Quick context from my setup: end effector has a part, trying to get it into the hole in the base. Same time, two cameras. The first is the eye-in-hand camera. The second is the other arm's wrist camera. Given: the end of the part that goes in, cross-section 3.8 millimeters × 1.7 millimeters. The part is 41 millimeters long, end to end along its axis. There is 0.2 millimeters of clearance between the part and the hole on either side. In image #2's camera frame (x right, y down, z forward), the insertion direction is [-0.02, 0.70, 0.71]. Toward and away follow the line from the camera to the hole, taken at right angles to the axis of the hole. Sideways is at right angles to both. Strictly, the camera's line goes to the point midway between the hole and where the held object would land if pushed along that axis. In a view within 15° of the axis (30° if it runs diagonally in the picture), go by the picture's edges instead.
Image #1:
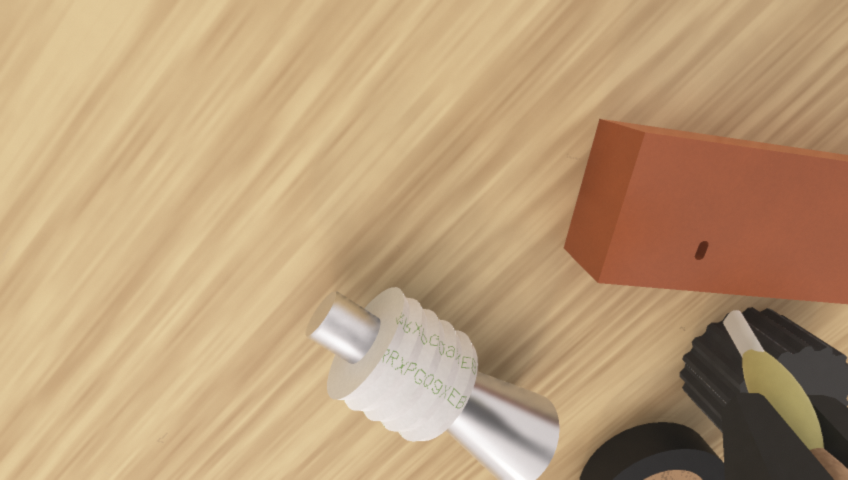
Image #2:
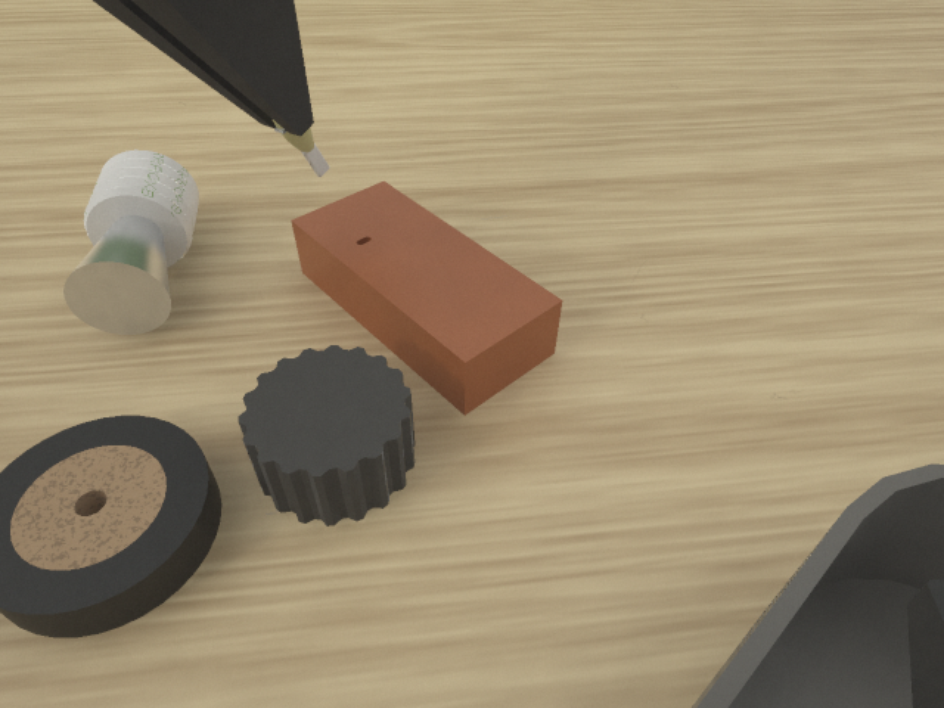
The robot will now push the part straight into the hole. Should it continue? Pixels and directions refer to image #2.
Not yet. Tilt the part's back end 20.8° right and 6.5° farther from the camera, pivoting on its tip. Twist it 9.0° clockwise, as seen from its back end. Move the part 7 mm right and 3 mm closer to the camera. Then slide it straight in.
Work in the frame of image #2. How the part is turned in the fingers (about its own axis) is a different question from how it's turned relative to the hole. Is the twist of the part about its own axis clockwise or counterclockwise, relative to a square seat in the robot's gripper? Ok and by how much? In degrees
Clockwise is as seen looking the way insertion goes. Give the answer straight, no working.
0.0°
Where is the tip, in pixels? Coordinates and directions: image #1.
[731, 317]
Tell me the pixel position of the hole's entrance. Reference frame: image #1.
[701, 250]
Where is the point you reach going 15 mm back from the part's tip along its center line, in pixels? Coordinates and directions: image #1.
[780, 402]
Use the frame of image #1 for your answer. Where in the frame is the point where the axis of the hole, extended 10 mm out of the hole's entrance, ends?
[738, 272]
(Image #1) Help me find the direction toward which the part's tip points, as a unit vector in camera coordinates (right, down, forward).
[0.03, -0.67, 0.74]
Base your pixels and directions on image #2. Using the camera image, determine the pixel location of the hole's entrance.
[363, 240]
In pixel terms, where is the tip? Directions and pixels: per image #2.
[323, 171]
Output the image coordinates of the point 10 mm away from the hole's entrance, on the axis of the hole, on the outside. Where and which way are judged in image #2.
[359, 207]
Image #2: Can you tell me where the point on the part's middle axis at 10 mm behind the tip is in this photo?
[301, 138]
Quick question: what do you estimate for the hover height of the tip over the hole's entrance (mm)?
18
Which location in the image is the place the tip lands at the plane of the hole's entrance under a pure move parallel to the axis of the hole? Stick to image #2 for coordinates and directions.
[334, 236]
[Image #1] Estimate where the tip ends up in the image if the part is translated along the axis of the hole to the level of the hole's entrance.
[665, 268]
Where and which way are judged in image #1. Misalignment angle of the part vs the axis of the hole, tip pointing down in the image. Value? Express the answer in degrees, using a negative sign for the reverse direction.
-21.3
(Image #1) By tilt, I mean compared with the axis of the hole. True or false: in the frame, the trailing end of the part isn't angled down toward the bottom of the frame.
False
